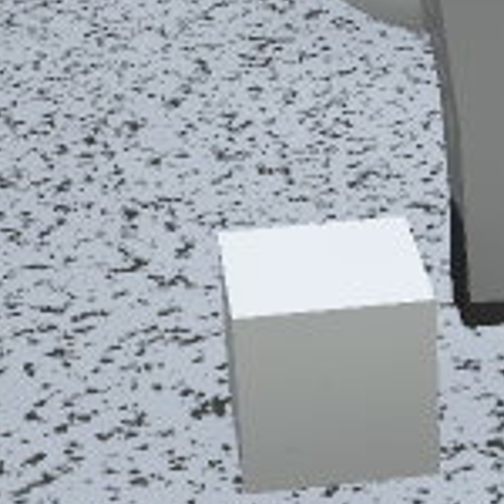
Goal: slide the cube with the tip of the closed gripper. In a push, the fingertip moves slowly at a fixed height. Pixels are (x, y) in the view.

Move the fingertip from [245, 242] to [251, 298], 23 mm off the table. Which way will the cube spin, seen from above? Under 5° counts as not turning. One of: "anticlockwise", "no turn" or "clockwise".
anticlockwise

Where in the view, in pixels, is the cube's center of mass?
[326, 351]
